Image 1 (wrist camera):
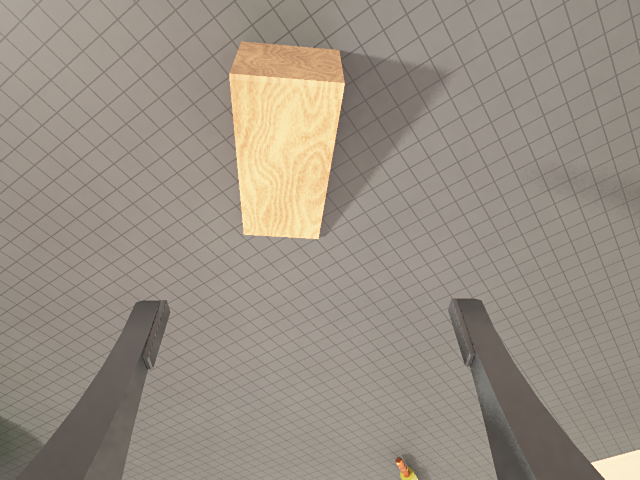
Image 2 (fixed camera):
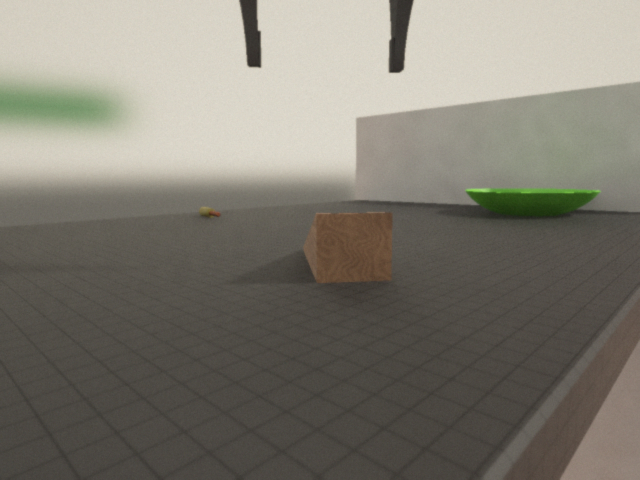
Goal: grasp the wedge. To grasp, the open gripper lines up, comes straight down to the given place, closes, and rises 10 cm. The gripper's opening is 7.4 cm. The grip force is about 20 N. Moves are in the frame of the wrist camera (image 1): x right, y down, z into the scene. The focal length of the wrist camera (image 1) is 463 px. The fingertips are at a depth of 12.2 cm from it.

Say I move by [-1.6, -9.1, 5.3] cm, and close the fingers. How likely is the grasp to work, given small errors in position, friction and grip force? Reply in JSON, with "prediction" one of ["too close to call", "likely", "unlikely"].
{"prediction": "unlikely"}

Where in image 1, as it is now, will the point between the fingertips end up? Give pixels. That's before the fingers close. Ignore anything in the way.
[270, 46]

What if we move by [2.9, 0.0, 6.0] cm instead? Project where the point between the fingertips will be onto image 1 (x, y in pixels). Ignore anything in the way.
[388, 283]

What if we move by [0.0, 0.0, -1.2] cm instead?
[308, 311]

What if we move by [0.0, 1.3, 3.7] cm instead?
[312, 328]

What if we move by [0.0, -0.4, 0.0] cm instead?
[310, 288]

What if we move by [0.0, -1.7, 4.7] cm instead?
[311, 241]

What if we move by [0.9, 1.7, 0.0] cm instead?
[344, 367]

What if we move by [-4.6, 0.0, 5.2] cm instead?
[190, 285]

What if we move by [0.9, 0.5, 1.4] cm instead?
[341, 315]
